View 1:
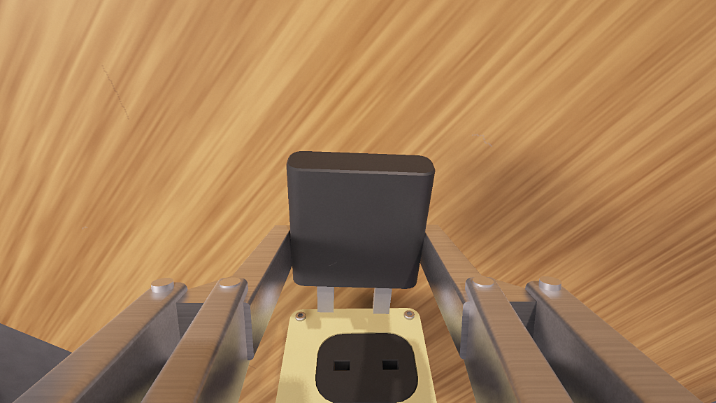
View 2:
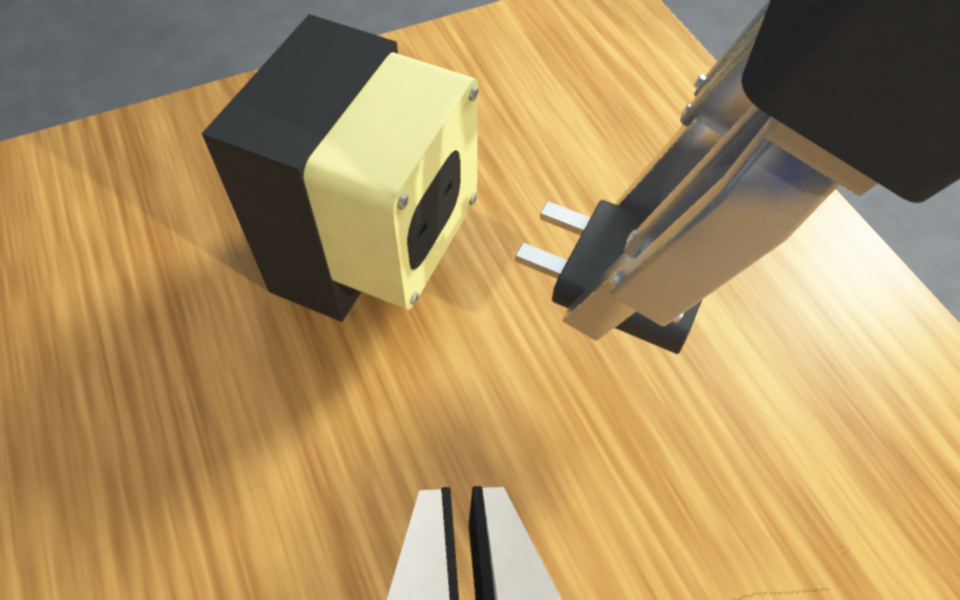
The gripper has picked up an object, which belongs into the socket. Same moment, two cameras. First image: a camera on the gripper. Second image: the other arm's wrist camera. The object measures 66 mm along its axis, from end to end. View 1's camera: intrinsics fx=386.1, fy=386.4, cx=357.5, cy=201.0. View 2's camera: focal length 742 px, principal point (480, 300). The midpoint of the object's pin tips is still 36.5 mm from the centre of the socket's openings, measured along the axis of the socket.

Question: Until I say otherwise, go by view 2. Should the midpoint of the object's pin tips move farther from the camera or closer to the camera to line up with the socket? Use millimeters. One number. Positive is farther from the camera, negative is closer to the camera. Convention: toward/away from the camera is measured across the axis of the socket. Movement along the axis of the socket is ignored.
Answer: -2.5
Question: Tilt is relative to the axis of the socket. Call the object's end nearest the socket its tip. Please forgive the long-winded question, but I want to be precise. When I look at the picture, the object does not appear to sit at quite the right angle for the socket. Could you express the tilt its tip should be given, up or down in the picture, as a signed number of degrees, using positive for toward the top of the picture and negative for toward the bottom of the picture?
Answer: -2°
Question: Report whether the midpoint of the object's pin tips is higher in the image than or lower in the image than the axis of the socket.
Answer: Higher
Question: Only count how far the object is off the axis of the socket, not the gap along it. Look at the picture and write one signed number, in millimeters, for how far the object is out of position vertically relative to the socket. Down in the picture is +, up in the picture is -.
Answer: -5.1 mm
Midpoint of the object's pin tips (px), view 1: (353, 310)
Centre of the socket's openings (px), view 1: (366, 364)
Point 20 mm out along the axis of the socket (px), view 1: (366, 335)
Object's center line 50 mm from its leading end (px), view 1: (358, 204)
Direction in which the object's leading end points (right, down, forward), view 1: [-0.04, 0.85, 0.52]
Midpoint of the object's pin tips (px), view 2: (530, 230)
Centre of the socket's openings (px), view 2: (435, 210)
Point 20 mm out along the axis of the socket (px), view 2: (484, 228)
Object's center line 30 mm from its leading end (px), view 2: (606, 260)
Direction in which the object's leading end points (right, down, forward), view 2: [-0.89, -0.39, 0.23]
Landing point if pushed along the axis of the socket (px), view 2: (442, 198)
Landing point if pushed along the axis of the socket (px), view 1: (353, 367)
